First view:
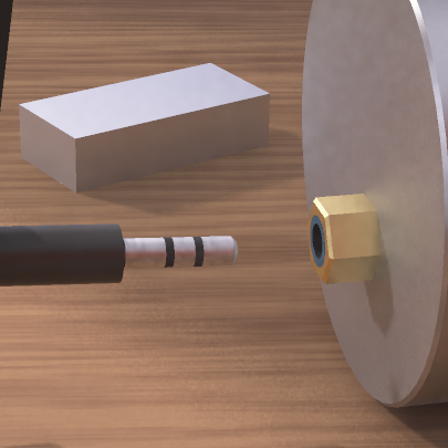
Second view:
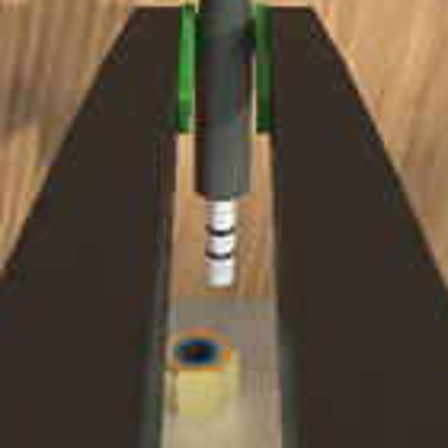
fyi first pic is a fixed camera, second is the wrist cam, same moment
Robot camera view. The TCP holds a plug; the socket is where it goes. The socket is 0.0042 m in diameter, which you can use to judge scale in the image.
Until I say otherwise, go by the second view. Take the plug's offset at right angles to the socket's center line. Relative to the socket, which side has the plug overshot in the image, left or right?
Right
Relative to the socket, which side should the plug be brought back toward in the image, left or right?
Left
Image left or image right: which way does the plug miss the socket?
Image right
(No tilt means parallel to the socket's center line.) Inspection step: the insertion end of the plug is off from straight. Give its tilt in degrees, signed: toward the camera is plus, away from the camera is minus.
-3°
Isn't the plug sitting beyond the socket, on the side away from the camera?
Yes
